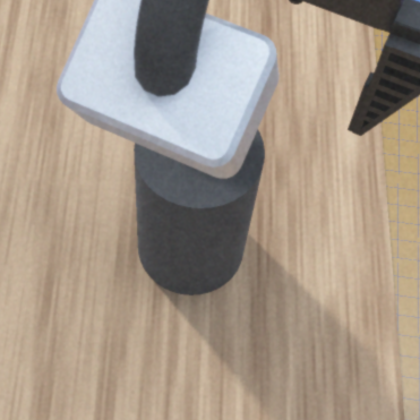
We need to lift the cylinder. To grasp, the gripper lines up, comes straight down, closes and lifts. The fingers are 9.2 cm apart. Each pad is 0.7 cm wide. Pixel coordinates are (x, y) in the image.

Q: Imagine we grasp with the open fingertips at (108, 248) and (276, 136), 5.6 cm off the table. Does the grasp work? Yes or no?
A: Yes
